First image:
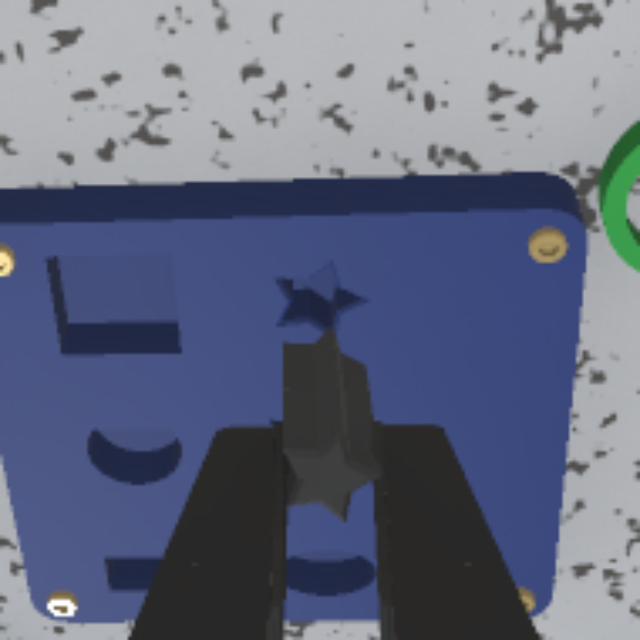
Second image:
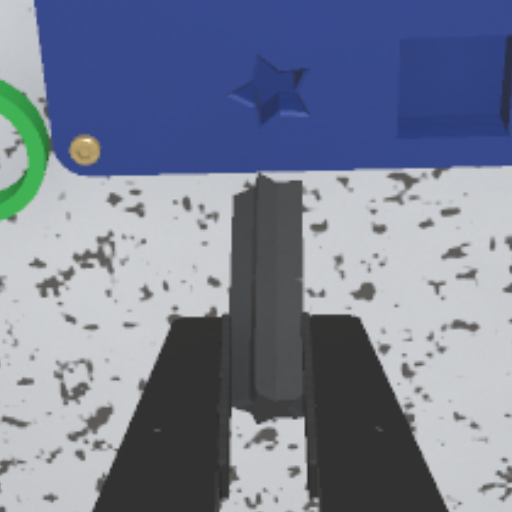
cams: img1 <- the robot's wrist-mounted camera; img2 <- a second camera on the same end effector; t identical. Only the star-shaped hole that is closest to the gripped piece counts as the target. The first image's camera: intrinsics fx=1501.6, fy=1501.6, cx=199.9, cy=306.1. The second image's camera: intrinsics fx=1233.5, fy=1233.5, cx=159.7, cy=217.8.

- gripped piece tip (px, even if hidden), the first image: (320, 364)
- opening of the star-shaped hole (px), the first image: (317, 301)
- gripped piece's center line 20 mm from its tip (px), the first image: (324, 421)
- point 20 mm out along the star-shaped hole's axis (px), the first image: (317, 393)
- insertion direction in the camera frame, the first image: [0.06, -0.61, 0.79]
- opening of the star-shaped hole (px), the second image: (272, 93)
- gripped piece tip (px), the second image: (271, 191)
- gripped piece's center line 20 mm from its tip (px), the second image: (270, 303)
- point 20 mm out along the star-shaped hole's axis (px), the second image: (273, 154)
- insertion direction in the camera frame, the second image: [0.07, -0.53, 0.84]
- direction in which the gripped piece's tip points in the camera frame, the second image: [0.06, -0.79, 0.60]
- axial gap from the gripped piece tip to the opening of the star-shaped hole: 21 mm
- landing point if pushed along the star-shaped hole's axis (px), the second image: (270, 125)
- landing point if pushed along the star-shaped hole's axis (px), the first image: (320, 268)
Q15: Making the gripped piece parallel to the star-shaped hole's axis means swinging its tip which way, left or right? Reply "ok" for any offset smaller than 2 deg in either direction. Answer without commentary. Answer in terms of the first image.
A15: ok
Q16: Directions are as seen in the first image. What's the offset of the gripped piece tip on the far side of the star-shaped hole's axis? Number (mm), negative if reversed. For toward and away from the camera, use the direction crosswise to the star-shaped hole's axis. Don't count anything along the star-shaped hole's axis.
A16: -6
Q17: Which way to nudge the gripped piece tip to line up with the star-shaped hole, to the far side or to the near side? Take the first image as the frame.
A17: far side
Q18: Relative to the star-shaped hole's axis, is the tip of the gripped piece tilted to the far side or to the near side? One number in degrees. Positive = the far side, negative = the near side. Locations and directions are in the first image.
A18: +20.4
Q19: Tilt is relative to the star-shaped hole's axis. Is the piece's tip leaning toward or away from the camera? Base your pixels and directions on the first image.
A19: It's leaning away from the camera.
